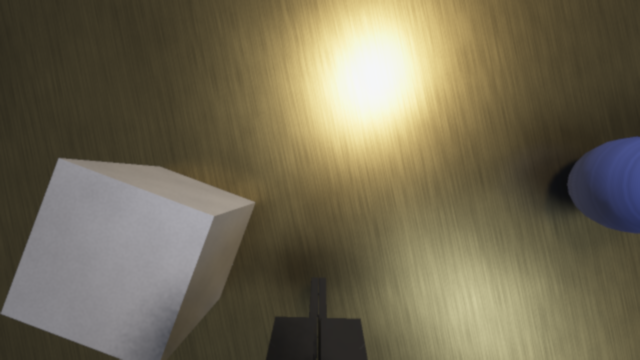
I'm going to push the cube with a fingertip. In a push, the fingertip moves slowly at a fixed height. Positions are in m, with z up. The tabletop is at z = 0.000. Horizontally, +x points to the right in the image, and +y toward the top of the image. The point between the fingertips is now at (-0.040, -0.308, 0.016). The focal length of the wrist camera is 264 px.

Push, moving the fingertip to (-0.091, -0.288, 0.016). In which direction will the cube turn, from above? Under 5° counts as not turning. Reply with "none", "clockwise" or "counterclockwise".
none

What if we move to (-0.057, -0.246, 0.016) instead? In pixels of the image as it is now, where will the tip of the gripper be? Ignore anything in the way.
(279, 157)

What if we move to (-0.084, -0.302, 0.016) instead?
(220, 282)
